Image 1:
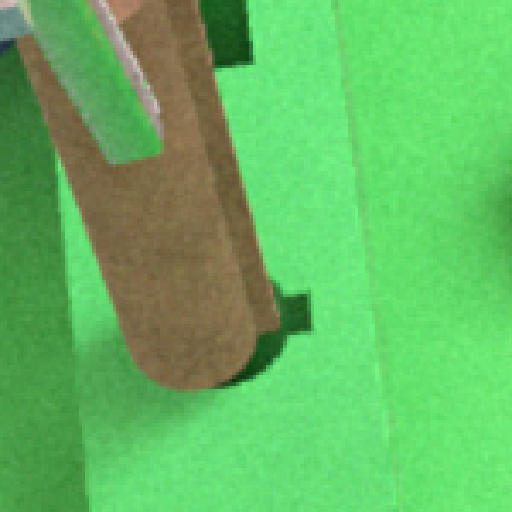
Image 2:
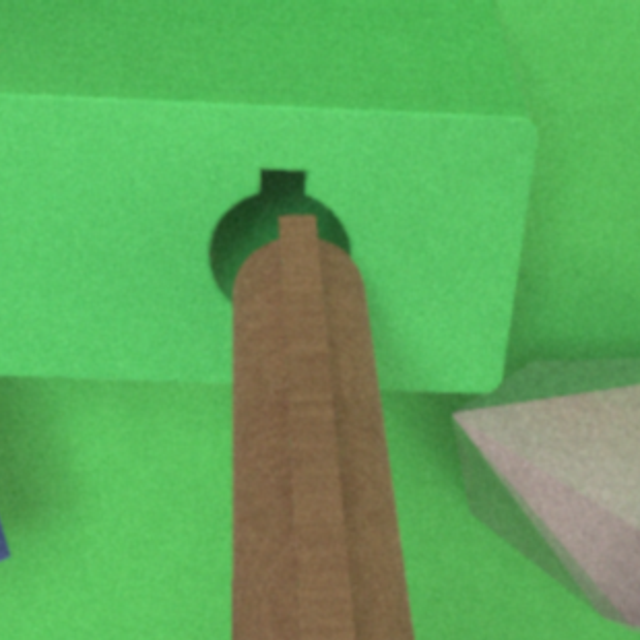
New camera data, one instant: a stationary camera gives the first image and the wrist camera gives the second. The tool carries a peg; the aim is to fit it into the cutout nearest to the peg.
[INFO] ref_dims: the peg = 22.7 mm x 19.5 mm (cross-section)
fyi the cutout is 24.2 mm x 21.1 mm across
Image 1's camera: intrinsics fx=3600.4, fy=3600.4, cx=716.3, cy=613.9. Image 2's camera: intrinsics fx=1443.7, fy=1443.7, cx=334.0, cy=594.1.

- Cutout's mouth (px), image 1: (219, 323)
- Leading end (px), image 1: (191, 330)
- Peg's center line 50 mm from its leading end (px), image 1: (142, 175)
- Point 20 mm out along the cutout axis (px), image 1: (201, 260)
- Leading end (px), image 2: (299, 297)
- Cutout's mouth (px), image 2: (280, 259)
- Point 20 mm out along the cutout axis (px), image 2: (278, 327)
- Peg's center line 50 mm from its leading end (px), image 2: (313, 500)
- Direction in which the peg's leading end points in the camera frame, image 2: [-0.05, -0.64, 0.76]
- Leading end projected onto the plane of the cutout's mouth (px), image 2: (299, 283)
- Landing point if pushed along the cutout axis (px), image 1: (196, 344)
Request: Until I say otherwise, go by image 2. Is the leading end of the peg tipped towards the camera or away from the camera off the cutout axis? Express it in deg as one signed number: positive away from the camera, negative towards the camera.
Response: 0
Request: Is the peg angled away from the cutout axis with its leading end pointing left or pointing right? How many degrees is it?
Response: Left, 2°
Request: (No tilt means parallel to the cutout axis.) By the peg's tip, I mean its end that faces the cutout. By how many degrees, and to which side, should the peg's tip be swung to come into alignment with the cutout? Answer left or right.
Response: 2 degrees, right
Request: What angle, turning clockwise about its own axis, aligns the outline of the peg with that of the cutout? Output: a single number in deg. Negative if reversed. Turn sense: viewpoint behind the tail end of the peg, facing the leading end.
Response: 4
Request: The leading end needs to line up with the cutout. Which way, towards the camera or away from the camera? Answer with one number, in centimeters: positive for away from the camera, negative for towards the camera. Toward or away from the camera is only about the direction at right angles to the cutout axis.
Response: -0.39
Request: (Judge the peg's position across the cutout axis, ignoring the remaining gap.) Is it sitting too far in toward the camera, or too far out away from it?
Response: Too far out away from it
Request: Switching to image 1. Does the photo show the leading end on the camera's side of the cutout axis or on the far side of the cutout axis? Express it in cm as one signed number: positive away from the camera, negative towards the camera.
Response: -0.23
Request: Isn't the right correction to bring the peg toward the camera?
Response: No
